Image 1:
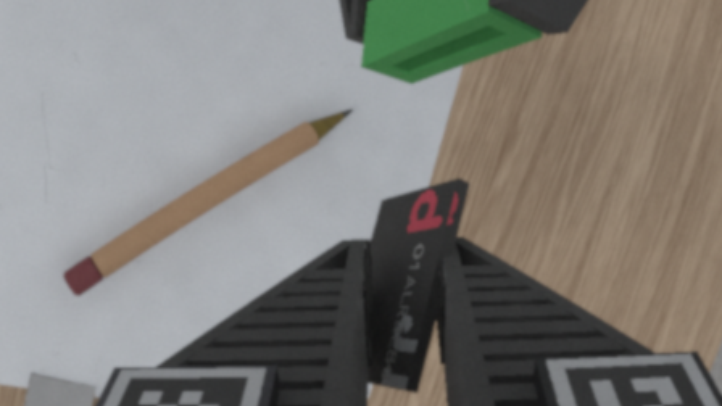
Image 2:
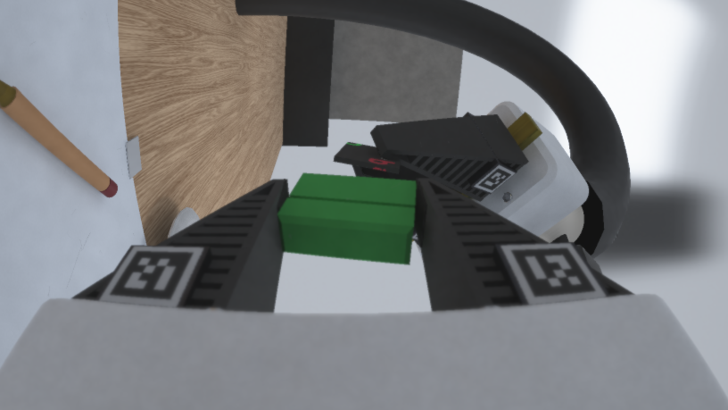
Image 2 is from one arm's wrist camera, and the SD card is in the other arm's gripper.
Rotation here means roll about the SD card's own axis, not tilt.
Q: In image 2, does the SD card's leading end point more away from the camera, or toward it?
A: toward
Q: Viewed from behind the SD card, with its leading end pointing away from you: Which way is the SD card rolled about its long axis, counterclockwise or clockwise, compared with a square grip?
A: clockwise
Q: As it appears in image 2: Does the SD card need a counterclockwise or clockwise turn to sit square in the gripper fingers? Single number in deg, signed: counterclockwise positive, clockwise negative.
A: -31
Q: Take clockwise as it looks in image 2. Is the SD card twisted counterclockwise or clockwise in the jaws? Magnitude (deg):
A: 31° counterclockwise
